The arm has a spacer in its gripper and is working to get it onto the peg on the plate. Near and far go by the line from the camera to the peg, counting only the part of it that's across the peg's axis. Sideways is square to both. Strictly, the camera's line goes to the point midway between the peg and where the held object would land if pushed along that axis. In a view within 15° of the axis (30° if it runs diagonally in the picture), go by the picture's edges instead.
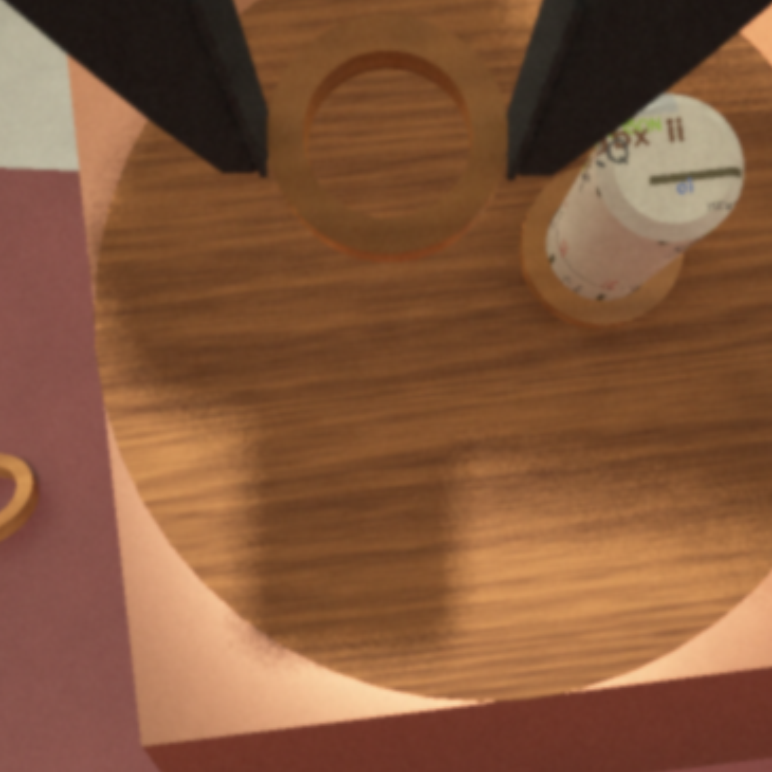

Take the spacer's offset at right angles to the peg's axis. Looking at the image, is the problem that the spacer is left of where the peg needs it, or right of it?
It's left of it.

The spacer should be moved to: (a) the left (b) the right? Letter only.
b

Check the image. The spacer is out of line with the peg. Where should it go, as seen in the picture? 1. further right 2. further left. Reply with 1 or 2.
1
